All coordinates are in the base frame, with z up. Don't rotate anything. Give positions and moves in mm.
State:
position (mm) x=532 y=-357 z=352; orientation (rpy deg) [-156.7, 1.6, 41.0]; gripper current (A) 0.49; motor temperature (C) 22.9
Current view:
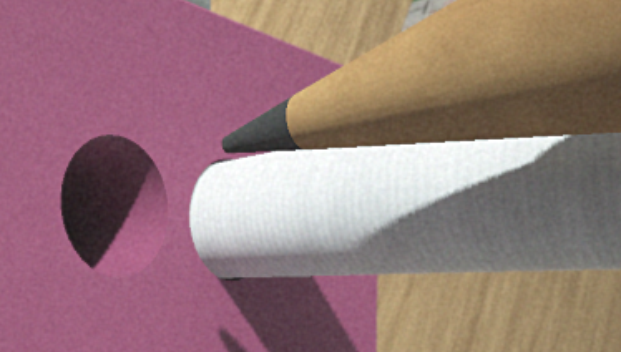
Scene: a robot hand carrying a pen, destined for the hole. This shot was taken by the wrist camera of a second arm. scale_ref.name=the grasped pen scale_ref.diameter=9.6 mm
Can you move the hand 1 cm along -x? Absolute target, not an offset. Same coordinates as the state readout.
x=522 y=-357 z=352
